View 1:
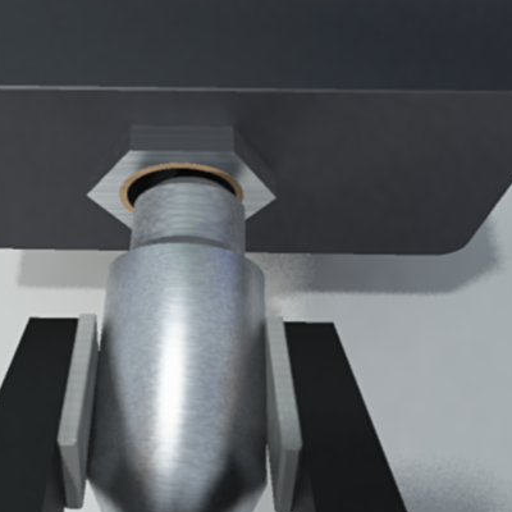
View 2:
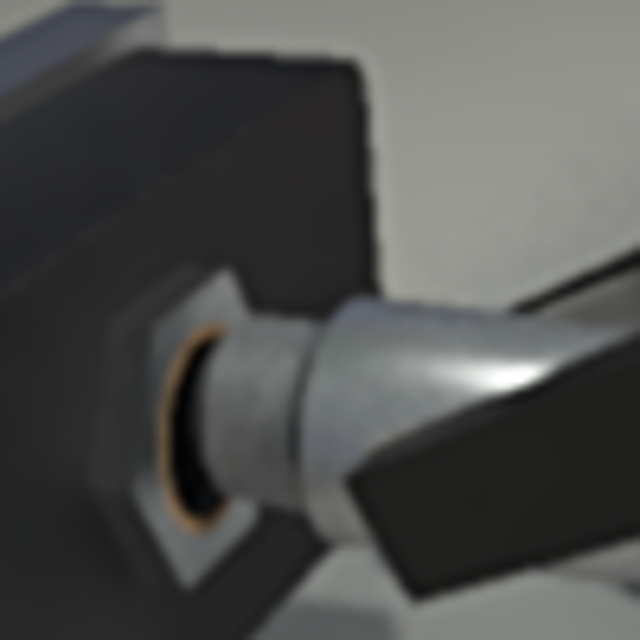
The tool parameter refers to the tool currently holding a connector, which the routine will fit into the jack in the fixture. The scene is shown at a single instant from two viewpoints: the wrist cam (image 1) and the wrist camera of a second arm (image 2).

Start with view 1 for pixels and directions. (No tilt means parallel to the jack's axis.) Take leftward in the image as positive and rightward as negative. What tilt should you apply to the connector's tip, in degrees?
2°
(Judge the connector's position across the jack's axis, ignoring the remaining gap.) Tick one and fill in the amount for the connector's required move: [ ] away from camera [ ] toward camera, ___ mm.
Away from camera, 2 mm
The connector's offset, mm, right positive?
1 mm
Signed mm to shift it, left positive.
1 mm
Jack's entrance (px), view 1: [181, 196]
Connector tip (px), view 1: [190, 197]
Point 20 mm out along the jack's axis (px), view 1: [179, 313]
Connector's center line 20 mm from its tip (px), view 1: [184, 316]
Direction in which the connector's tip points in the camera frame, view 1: [0.06, -0.84, 0.55]
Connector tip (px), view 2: [223, 405]
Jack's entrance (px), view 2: [207, 429]
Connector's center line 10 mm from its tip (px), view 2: [317, 417]
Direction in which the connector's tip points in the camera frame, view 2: [-0.93, -0.16, 0.33]
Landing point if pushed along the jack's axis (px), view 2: [211, 404]
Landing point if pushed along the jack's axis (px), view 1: [190, 190]
